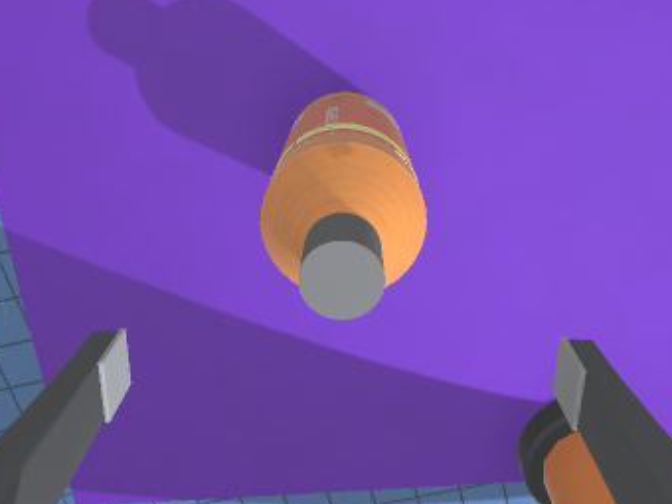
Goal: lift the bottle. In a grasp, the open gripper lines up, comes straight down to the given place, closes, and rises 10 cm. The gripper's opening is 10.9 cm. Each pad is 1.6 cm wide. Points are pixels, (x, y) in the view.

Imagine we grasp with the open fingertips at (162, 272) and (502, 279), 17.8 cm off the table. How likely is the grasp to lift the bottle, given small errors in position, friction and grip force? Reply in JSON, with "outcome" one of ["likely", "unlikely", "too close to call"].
{"outcome": "too close to call"}
